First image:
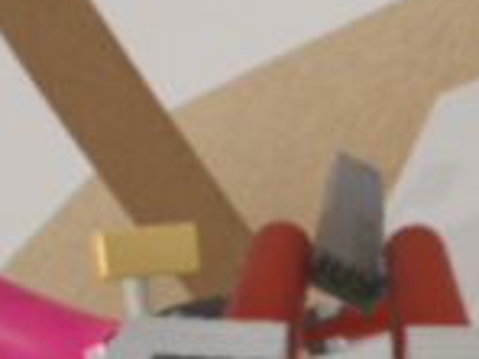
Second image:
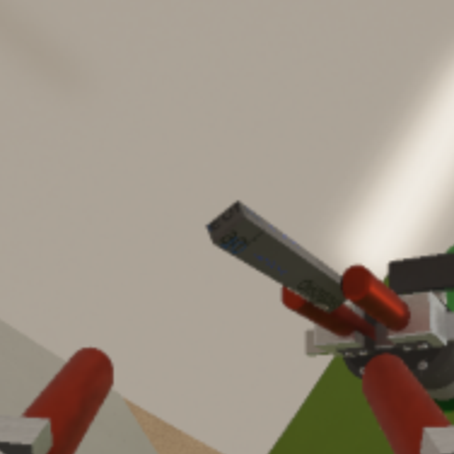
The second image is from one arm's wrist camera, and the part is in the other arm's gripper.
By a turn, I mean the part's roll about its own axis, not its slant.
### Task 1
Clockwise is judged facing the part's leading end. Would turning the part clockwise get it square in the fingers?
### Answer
Yes

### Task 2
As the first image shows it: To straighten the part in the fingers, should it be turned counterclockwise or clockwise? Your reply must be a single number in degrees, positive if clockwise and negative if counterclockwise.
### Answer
-28
